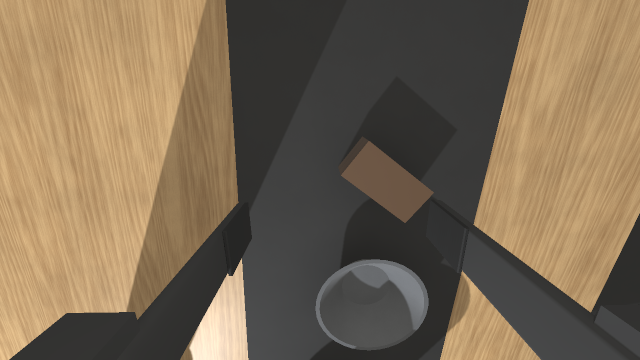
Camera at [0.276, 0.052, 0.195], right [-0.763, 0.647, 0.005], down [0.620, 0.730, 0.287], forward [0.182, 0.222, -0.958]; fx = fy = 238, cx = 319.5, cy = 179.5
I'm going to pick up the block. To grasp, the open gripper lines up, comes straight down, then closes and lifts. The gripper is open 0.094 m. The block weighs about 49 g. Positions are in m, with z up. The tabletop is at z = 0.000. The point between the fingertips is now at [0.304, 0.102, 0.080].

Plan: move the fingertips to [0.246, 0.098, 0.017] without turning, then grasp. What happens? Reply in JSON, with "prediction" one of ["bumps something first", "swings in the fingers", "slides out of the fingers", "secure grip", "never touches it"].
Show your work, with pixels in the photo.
Open fingertips: [325, 131] and [453, 129]
Their height above the table: 0.017 m
Way in: clear.
The fingers overlap it by 0.009 m from their tips.
They meet a corner or a slope.
That's too steep for friction to hold.
Answer: {"prediction": "slides out of the fingers"}

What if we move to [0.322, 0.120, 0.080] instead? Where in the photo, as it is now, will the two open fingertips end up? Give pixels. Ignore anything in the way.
[251, 261] and [418, 259]

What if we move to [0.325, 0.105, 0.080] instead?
[228, 246] and [399, 244]

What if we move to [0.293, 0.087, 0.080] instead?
[245, 187] and [430, 185]

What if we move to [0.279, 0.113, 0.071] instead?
[301, 200] and [470, 198]

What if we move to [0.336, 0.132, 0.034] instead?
[265, 246] and [388, 244]

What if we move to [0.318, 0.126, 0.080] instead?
[263, 264] and [430, 262]

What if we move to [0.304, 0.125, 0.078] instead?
[280, 247] and [448, 244]
